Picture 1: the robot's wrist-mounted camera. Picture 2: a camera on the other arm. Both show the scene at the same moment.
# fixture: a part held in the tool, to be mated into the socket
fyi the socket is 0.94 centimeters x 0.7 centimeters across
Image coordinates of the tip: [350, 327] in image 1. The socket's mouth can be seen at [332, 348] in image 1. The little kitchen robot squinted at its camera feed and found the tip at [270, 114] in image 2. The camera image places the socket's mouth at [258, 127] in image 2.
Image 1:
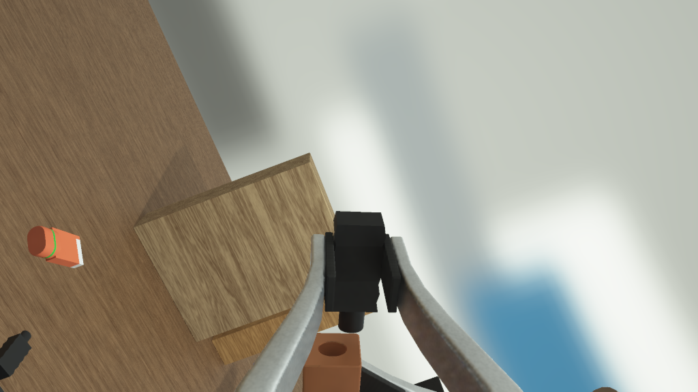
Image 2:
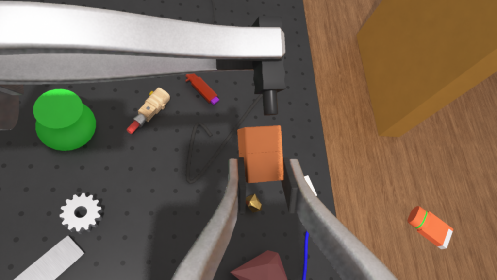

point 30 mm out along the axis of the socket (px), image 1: [335, 272]
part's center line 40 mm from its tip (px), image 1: [359, 222]
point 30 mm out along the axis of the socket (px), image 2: [253, 62]
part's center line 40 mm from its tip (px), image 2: [265, 24]
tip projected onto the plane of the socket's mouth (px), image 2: [271, 126]
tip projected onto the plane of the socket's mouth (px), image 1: [349, 339]
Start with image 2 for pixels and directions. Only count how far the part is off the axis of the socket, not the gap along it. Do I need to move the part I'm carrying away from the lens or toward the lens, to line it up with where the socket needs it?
I need to move it away from the lens.
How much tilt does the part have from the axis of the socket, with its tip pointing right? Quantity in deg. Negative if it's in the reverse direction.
0
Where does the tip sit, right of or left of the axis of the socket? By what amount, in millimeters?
right, 6.2 mm
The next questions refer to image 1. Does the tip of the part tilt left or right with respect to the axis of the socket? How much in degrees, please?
left, 1°
